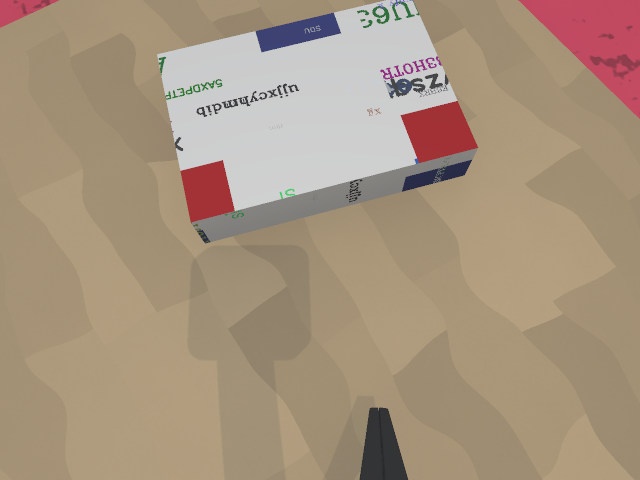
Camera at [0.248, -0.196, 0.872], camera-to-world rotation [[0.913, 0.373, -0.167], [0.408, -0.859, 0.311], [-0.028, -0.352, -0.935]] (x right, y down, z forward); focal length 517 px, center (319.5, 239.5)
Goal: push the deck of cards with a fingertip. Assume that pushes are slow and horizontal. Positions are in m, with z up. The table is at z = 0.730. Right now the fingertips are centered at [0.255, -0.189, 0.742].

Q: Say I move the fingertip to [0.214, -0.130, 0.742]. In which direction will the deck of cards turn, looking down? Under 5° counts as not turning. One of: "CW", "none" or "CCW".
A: none
